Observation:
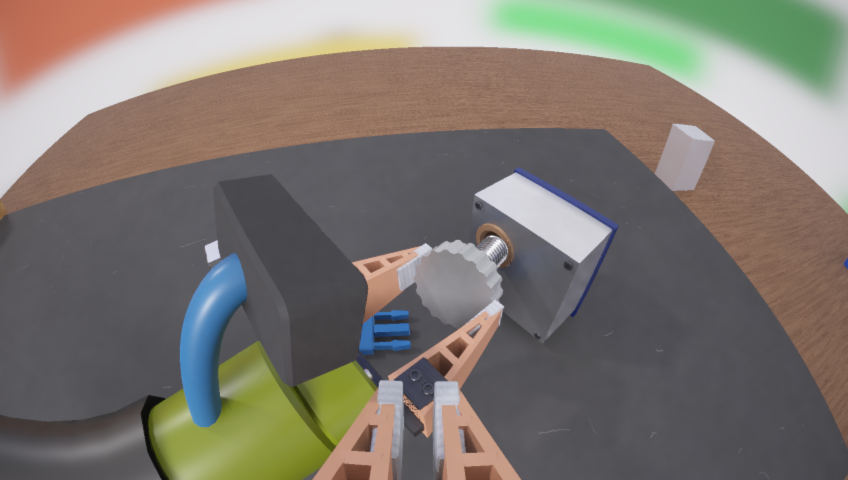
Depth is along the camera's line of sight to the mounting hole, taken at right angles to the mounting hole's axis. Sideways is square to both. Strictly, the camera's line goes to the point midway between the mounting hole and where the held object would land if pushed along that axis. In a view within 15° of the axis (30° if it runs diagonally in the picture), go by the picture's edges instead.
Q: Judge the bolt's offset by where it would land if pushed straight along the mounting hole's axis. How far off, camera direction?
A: 6 mm too close to the camera.
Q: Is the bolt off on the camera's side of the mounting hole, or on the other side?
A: the camera's side
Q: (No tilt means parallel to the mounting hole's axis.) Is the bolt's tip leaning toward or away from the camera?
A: It's leaning away from the camera.
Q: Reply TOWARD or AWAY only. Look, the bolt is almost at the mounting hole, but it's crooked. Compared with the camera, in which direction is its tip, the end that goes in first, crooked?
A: AWAY
